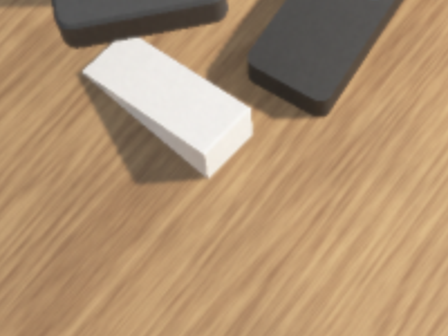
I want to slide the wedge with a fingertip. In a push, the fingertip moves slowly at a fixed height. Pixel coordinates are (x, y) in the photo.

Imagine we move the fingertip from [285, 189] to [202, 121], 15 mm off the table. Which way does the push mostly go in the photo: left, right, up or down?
left

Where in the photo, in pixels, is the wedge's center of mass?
[182, 109]

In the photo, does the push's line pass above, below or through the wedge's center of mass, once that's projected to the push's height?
Through it

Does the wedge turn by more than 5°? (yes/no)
no
